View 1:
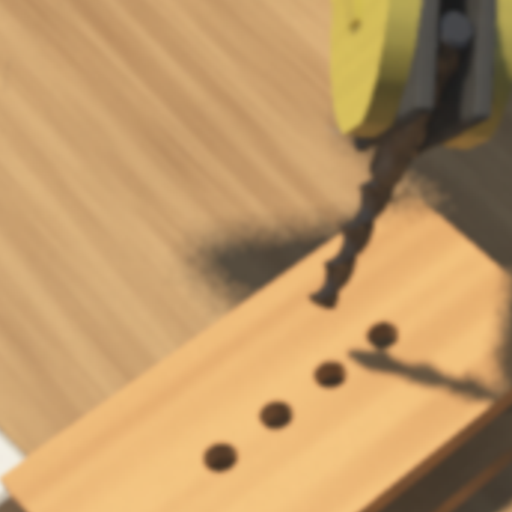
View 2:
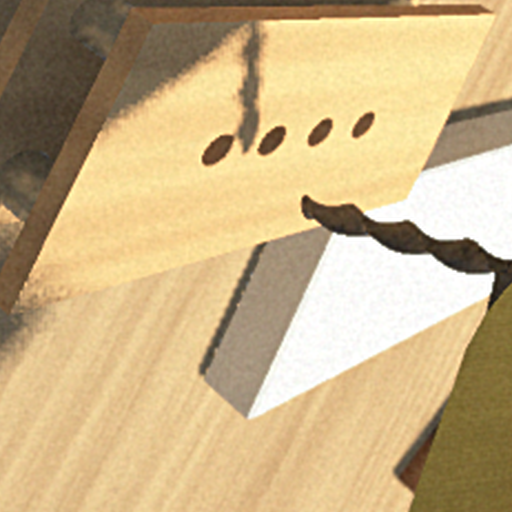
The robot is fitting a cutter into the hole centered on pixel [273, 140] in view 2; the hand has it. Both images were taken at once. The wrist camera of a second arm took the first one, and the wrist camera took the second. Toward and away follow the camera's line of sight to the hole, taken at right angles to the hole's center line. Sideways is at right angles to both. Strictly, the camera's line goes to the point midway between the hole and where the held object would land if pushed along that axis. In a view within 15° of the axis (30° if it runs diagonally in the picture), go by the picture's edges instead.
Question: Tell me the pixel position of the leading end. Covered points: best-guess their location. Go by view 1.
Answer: (321, 301)

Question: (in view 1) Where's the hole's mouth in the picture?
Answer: (330, 374)

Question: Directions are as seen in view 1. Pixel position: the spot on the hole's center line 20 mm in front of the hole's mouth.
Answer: (304, 258)

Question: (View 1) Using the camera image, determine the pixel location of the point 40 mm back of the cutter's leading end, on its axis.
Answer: (426, 87)

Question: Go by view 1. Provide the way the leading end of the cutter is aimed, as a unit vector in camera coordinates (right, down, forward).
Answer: [-0.36, 0.33, 0.87]

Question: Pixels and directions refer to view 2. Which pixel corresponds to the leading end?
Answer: (307, 207)

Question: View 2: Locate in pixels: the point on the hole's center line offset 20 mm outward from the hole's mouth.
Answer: (410, 243)

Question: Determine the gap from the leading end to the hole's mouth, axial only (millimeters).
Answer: 8.8 mm

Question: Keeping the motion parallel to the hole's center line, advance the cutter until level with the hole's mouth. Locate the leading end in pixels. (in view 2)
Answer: (248, 162)

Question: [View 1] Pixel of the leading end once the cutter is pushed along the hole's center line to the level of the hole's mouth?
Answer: (332, 350)

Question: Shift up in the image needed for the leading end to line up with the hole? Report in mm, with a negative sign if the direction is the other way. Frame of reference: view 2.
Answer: 2.9

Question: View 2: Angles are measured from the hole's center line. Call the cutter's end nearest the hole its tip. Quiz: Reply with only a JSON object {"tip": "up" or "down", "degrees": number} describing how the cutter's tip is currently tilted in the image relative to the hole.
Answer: {"tip": "down", "degrees": 13}

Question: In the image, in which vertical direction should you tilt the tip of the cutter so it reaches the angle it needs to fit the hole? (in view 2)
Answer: Up

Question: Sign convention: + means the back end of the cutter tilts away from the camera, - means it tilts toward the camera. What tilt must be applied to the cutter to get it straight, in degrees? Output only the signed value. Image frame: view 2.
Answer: +17

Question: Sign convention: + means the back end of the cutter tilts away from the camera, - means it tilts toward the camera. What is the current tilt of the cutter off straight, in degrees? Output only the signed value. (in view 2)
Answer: -17

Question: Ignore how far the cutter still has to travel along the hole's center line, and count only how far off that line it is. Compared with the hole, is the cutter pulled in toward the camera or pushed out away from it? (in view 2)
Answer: Pulled in

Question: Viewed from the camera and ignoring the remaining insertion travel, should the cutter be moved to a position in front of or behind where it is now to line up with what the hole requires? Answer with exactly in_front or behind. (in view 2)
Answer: behind

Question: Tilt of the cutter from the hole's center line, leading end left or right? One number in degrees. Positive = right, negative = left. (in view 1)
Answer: -16
